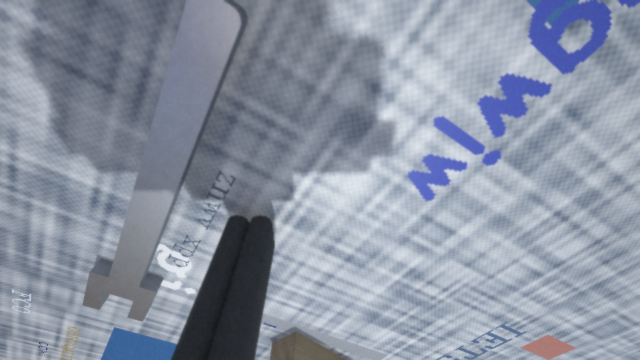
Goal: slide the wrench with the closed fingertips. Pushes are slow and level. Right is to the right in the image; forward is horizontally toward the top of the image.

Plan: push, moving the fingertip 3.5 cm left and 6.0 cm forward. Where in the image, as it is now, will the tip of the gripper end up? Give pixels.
(112, 90)

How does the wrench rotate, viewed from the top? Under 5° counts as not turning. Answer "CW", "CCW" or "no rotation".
CCW

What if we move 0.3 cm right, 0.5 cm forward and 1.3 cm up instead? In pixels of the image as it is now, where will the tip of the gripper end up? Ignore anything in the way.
(251, 246)

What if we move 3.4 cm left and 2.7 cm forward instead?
(154, 179)
